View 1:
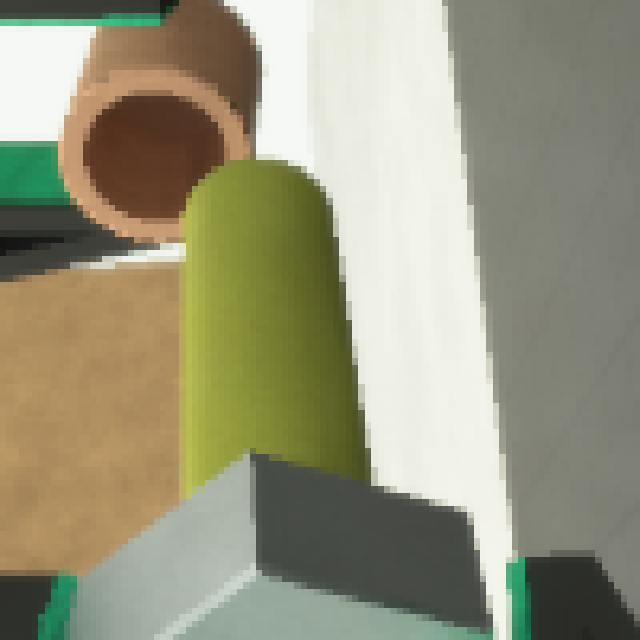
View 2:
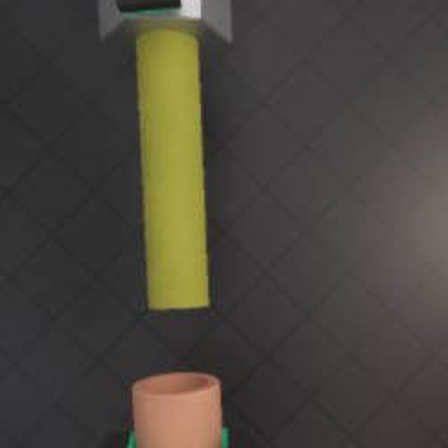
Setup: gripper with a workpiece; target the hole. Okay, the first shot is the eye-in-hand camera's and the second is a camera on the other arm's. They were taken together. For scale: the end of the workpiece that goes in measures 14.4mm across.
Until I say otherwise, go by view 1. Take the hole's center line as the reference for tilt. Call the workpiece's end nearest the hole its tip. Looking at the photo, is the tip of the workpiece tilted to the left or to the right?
To the left.

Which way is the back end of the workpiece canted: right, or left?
It's canted right.

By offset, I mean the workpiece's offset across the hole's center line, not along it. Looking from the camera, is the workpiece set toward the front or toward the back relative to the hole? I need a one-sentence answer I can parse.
It is set toward the front.

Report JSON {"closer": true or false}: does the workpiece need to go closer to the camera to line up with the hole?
{"closer": false}

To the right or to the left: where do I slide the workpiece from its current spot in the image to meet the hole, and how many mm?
To the left, 11 mm

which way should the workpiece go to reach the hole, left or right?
left
